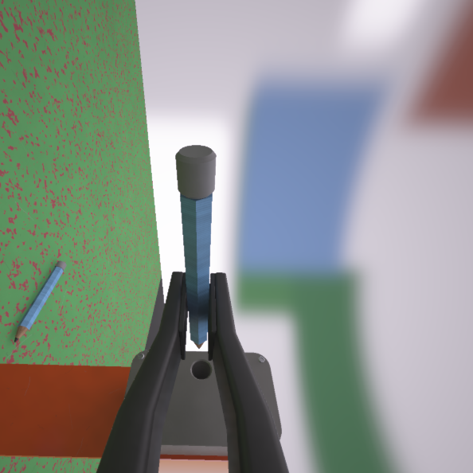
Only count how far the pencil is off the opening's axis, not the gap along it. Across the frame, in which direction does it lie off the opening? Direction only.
left
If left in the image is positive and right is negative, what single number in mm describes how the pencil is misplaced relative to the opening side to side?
+2.0 mm
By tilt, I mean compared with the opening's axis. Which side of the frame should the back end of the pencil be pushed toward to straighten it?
Right
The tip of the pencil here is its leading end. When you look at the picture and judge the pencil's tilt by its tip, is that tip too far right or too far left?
The tip is too far right.
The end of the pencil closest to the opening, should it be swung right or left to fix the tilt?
It should be swung left.
